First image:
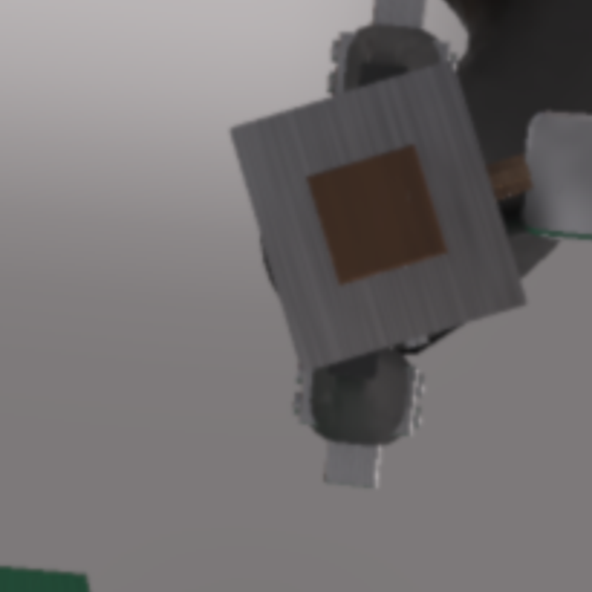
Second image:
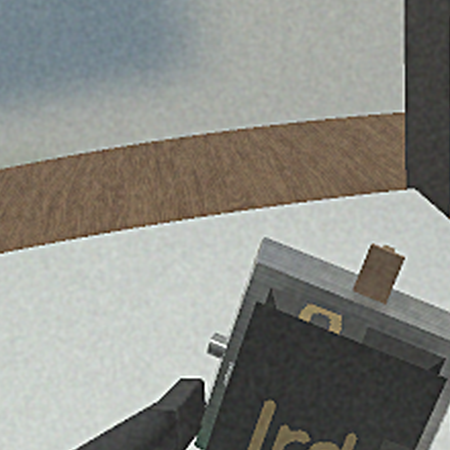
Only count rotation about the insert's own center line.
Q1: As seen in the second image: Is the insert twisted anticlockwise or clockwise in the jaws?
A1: Clockwise

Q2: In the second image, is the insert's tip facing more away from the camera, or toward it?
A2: Away

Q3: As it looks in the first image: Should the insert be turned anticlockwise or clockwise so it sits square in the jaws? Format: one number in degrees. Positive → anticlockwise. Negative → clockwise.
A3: -23.0

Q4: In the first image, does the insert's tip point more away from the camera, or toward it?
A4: Toward

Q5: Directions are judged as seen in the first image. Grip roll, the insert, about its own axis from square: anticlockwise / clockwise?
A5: Anticlockwise
